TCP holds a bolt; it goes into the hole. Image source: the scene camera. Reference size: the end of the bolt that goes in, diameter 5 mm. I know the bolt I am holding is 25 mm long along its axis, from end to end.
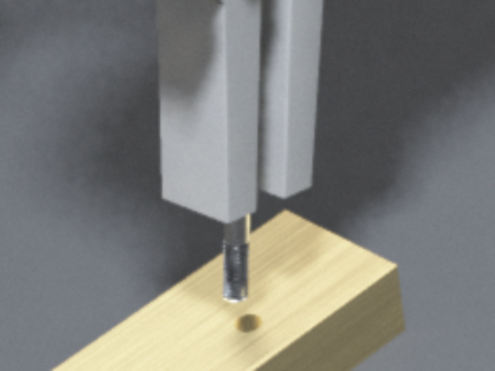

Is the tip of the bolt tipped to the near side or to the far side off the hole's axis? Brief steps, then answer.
Tip at (235, 296)
10 mm back along its center line: (236, 248)
If it were straight, that would be at (227, 254)
The difference has a component of 5.8 px to the far side
At about 3.17 px/mm, that's 5.8 / 3.17 = 1.8 mm
Its top leans asin(1.8 / 10) = 10° that way, so its tip points to the near side
Answer: Near side
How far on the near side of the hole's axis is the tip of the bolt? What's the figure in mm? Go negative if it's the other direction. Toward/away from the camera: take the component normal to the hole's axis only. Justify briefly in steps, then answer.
Tip at (235, 296), hole at (248, 323)
Gap along the axis ≈ 4.4 mm
Pushed straight in, it lands at (238, 314)
Its miss has a component of 10.1 px to the far side
Scale that way ≈ 3.24 px/mm
Offset = 10.1 / 3.24 = 3.1 mm
Answer: -3.1
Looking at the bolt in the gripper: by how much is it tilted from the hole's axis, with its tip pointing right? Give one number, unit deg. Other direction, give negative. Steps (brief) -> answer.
Tip at (235, 296)
10 mm back along its center line: (236, 248)
If it were straight, that would be at (227, 254)
The difference has a component of 9.5 px right
At about 5.34 px/mm, that's 9.5 / 5.34 = 1.8 mm
Its top leans asin(1.8 / 10) = 10° that way, so its tip points left
Answer: -10
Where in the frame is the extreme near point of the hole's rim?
(249, 331)
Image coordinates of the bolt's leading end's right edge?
(248, 296)
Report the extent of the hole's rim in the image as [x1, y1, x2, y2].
[234, 314, 262, 332]
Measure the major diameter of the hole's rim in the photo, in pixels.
29 px
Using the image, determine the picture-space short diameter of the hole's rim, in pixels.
18 px
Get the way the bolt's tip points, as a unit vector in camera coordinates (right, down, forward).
[-0.03, 0.90, 0.44]
